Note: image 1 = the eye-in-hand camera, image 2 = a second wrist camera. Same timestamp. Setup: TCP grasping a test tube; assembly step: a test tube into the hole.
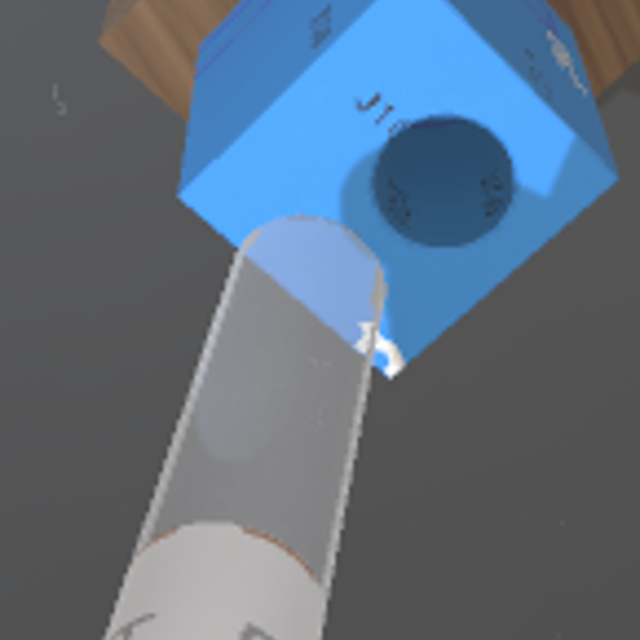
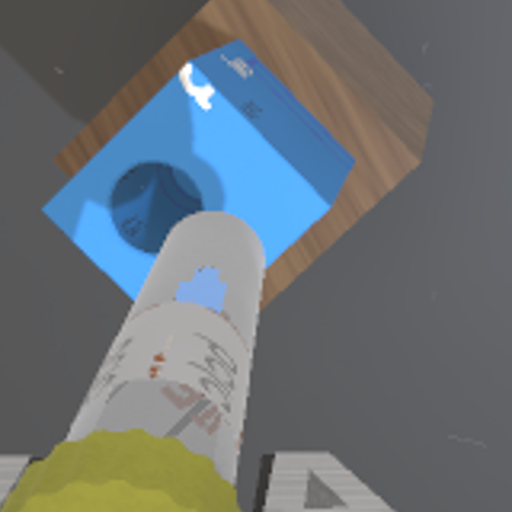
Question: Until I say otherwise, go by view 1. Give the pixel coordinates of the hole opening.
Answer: [444, 185]

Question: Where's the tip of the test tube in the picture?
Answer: [309, 281]

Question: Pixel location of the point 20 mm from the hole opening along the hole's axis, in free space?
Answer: [455, 265]

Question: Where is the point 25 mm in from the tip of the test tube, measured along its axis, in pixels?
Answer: [275, 412]

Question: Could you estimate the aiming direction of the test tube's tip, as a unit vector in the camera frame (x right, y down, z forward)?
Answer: [0.05, -0.62, 0.78]

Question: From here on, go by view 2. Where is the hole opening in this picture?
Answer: [155, 209]

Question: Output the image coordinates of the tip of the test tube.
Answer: [213, 259]

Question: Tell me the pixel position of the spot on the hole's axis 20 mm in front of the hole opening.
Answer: [125, 235]

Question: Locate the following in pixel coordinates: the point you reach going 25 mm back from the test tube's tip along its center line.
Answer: [200, 302]

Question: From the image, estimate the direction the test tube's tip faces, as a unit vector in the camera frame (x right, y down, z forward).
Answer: [-0.08, -0.23, 0.97]

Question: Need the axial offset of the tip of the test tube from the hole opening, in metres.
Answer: 0.027

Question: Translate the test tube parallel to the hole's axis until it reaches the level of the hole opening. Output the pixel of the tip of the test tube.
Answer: [243, 222]

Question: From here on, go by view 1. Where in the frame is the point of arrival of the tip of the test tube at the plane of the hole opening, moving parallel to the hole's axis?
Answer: [310, 172]

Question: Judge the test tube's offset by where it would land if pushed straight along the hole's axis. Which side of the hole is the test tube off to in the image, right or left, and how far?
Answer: Left, 15 mm

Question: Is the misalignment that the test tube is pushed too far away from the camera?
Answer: No

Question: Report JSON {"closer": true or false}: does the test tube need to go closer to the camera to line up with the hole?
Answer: {"closer": false}

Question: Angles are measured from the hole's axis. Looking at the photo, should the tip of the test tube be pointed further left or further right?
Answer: It should be pointed further left.

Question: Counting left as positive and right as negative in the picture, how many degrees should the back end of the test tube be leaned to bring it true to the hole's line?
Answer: -7°
